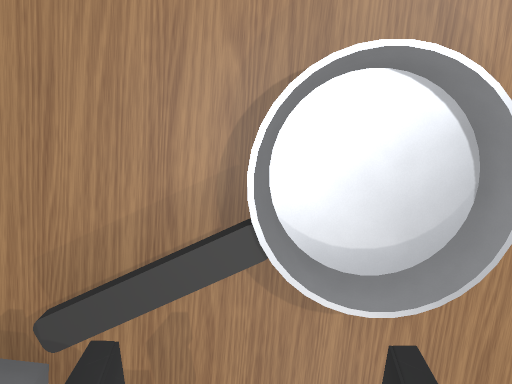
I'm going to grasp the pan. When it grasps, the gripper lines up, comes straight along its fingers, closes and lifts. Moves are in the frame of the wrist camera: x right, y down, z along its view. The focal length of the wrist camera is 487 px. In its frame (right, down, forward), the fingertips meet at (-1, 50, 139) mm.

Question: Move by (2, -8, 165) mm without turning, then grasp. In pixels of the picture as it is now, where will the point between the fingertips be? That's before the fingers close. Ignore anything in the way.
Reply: (258, 258)

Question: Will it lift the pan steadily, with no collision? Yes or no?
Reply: No

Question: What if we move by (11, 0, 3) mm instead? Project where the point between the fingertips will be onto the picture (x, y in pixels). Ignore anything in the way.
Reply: (290, 362)

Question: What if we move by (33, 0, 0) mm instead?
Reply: (370, 366)

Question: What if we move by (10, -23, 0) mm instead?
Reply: (289, 286)

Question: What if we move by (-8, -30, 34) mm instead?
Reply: (230, 249)

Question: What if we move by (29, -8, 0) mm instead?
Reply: (353, 336)
